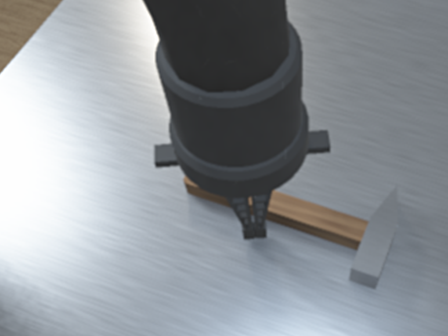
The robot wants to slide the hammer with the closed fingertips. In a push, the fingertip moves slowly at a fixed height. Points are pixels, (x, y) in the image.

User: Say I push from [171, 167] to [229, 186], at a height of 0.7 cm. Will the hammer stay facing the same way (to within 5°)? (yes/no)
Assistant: yes
